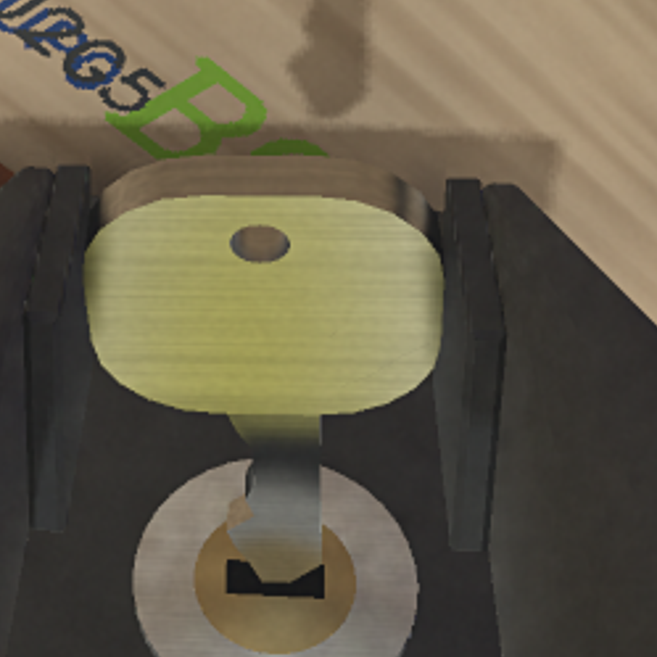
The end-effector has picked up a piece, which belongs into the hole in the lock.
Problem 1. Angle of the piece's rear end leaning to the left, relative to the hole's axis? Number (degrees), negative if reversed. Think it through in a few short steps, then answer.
Tip at x=276, y=568
30 mm back along its center line: x=266, y=351
If it were straight, that would be at x=285, y=351
The difference has a component of 19.0 px to the left
At about 13.93 px/mm, that's 19.0 / 13.93 = 1.4 mm
Its rear end leans asin(1.4 / 30) = 3° that way, so its tip points to the right
=> 3

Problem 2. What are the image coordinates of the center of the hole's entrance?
x=274, y=579

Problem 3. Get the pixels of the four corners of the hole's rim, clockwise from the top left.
x=226, y=559, x=324, y=564, x=324, y=599, x=225, y=594

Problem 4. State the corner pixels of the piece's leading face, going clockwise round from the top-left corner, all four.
x=262, y=554, x=290, y=554, x=289, y=582, x=262, y=581

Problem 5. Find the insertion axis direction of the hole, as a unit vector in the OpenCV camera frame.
[0.03, 0.71, 0.70]

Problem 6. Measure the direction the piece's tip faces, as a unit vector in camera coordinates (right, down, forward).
[0.08, 0.72, 0.69]

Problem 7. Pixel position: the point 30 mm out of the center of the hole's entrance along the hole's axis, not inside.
x=283, y=366

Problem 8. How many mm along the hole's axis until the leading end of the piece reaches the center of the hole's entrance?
1.9 mm

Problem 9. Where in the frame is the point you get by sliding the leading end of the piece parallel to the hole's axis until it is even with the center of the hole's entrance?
x=275, y=580
